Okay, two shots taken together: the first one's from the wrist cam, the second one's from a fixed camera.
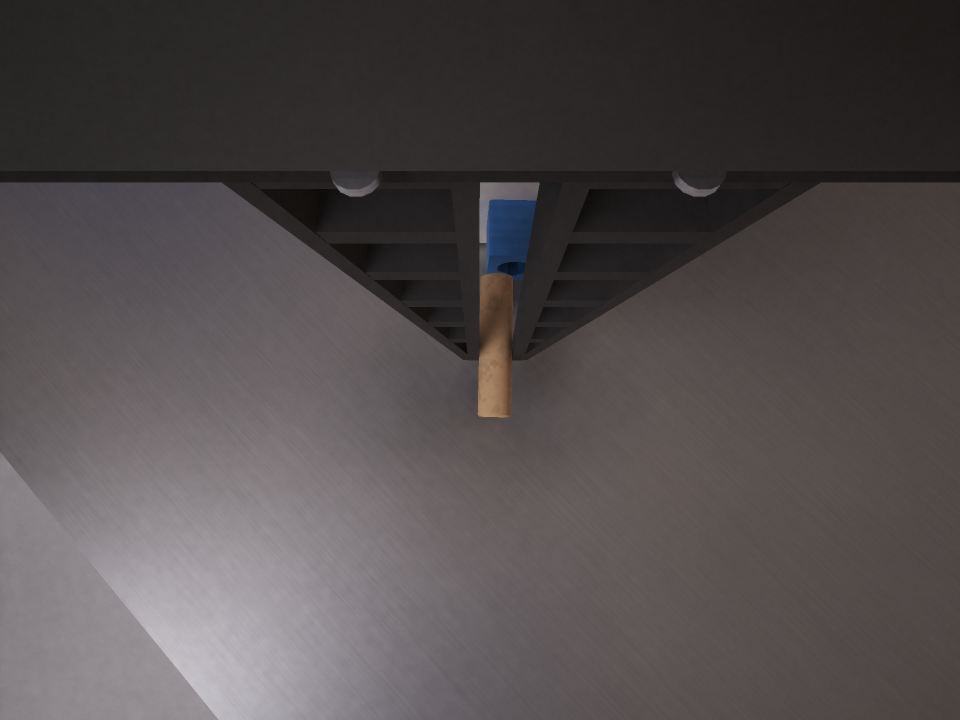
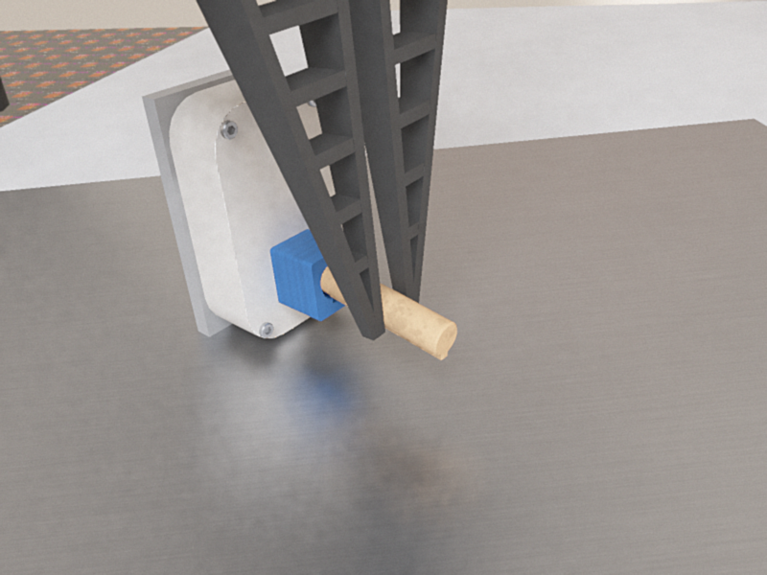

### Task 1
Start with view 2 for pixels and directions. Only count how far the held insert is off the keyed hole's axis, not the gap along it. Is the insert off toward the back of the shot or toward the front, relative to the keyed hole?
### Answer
Toward the front
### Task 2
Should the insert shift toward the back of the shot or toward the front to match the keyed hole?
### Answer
Toward the back
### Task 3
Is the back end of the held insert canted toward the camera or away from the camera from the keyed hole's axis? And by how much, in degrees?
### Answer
Away, 4.5°
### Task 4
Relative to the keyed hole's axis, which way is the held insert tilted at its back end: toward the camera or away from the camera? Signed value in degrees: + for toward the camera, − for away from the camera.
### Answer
-4.5
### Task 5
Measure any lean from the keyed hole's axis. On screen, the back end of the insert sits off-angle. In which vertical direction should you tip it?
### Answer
Up
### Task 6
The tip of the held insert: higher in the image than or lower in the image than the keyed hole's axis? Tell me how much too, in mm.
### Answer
Higher, 1.3 mm
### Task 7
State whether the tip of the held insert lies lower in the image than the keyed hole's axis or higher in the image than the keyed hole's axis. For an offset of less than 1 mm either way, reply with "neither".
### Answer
Higher
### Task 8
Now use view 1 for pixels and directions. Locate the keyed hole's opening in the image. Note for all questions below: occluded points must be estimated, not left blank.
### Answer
(514, 268)
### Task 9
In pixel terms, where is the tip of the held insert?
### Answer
(496, 276)
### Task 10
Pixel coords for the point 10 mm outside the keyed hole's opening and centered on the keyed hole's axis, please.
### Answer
(514, 299)
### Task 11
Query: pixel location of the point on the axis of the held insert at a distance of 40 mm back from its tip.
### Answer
(494, 414)
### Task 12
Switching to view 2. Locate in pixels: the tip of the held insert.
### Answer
(331, 275)
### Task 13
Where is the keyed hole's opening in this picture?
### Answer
(335, 282)
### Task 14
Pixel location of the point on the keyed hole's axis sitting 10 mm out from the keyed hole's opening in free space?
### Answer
(360, 292)
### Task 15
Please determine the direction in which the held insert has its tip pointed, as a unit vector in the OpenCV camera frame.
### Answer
[-0.75, -0.40, 0.53]
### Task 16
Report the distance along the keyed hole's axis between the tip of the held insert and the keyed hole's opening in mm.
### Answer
5.3 mm
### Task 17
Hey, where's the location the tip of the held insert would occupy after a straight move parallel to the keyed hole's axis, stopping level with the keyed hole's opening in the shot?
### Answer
(318, 270)
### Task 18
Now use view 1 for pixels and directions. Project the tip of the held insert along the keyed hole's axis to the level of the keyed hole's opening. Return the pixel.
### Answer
(496, 259)
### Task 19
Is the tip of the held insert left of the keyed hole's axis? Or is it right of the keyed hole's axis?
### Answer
Left
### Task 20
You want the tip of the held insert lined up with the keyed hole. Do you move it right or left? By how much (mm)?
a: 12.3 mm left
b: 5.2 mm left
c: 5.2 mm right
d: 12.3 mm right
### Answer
c
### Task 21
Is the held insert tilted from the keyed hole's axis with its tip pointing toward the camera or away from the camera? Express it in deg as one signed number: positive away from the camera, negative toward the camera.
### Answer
-7.6
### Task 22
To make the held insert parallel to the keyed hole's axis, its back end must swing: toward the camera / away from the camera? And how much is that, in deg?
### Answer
Toward, 7.6°
